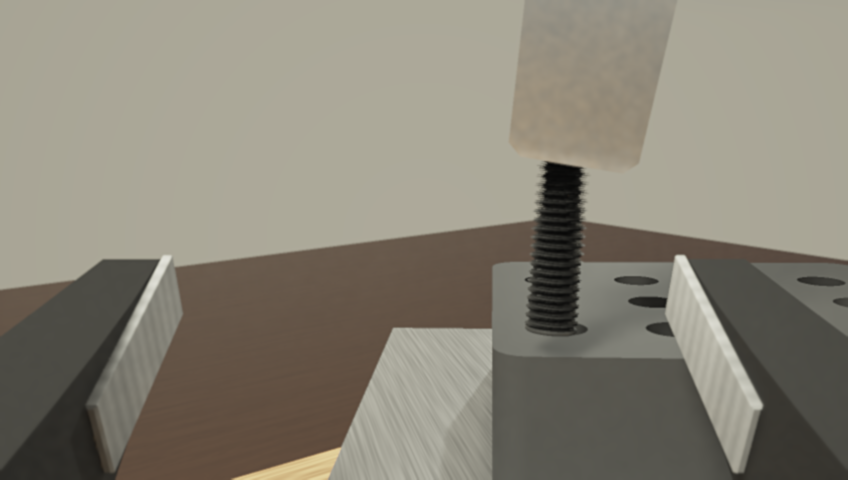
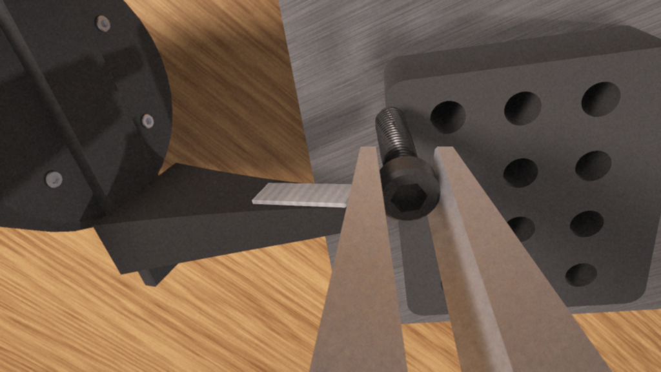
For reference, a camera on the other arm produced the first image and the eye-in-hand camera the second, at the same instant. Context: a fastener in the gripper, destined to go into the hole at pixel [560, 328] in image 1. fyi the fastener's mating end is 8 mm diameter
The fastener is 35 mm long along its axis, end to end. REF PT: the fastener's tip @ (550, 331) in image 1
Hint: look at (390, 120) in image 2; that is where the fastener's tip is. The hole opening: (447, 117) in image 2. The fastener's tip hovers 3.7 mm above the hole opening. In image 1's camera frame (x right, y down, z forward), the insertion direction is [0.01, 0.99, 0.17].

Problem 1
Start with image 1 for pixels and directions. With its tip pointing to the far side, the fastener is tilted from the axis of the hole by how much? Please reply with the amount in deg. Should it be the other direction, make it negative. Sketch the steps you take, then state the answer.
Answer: If it were straight, the fastener would be seen about 74° from end-on
It's seen about 78° from end-on
Its tail end leans 78 - 74 = 4° to the far side, so its tip points to the near side
Answer: -4

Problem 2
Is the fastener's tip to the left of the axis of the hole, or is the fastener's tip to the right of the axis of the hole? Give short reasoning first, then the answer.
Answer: Tip at (550, 331), hole at (560, 328)
Gap along the axis ≈ 3.7 mm
Pushed straight in, it lands at (550, 355)
Its miss has a component of 9.4 px left
Scale that way ≈ 6.44 px/mm
Offset = 9.4 / 6.44 = 1.5 mm
Answer: Left

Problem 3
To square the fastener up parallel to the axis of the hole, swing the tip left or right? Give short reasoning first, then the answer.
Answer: Tip at (550, 331)
20 mm back along its center line: (561, 196)
If it were straight, that would be at (552, 196)
The difference has a component of 8.9 px right
At about 7.0 px/mm, that's 8.9 / 7.0 = 1.3 mm
Its tail end leans asin(1.3 / 20) = 4° that way, so its tip points left
Answer: Right

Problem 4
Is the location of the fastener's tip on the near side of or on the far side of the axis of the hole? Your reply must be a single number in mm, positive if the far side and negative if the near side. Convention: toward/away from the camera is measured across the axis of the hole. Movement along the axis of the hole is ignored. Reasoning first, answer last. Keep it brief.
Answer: Image 1: tip at (550, 331), hole at (560, 328)
Image 2: tip at (390, 120), hole at (447, 117)
Let g be the gap along the axis, d the offset away from image 1's camera, and s the offset to the right in image 1
s ≈ -1.5 mm
In image 1 it looks -0.4 mm out along the axis: 0.96 g + 0.27 d = -0.4
In image 2 it looks -13.5 mm across the axis (right is positive): 0.94 d - 0.34 s = -13.5
Solving: g = 3.8 mm, d = -14.9 mm
Answer: -14.9
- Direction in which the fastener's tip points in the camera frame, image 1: [-0.06, 0.99, 0.11]
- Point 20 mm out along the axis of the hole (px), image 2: (459, 150)
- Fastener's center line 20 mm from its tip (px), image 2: (399, 159)
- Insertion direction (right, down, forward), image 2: [0.08, -0.49, 0.87]
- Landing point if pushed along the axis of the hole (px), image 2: (389, 115)

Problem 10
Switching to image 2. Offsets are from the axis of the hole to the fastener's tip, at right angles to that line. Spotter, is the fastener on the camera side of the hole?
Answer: Yes

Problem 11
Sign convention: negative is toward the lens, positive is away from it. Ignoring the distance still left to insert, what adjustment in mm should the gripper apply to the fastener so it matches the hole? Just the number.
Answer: 4.5
